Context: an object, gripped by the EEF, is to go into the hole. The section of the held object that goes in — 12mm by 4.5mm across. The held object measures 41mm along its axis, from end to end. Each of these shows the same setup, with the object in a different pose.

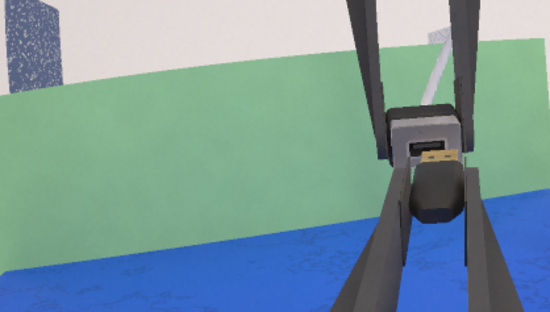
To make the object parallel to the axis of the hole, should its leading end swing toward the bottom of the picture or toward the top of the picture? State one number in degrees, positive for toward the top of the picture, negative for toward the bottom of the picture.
-8

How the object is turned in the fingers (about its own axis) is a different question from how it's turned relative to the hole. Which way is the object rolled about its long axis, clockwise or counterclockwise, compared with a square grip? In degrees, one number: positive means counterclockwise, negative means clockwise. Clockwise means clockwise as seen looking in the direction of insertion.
4

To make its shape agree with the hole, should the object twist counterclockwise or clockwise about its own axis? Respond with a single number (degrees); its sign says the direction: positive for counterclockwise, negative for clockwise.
-2

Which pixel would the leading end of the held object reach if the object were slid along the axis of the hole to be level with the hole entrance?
(437, 148)

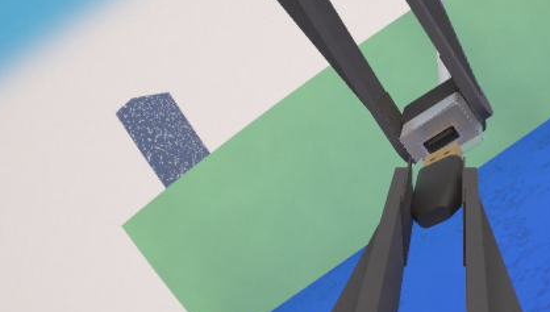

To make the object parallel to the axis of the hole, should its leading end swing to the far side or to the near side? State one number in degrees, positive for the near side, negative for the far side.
-2

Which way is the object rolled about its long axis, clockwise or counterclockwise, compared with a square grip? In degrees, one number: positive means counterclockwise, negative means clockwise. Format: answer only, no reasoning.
27

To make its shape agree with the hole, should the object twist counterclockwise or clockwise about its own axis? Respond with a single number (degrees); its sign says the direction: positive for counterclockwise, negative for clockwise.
5

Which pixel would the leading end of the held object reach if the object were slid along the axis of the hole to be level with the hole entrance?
(444, 145)

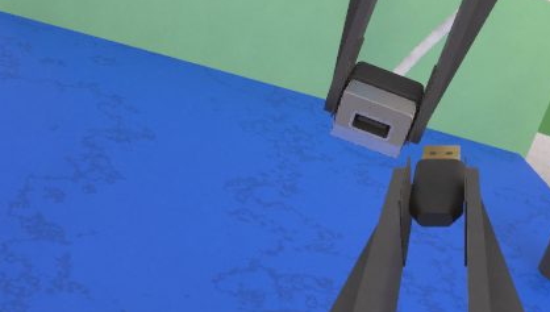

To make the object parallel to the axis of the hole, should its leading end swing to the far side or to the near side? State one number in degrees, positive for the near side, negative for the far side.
-3

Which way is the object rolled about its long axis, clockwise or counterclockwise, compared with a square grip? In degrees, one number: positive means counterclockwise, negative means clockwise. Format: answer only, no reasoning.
0

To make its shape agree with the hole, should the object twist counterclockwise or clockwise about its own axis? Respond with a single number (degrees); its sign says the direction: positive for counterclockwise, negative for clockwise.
-22

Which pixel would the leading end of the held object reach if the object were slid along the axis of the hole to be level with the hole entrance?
(442, 149)

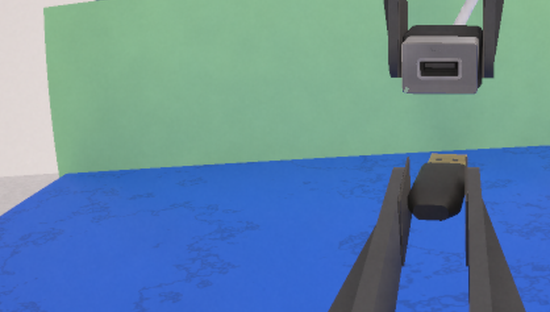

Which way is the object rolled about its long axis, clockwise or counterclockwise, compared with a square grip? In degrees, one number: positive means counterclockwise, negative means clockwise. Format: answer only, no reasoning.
0

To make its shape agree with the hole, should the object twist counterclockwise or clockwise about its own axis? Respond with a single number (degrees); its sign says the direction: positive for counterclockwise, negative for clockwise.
0

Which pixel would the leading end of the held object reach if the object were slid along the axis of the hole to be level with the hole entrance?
(449, 158)
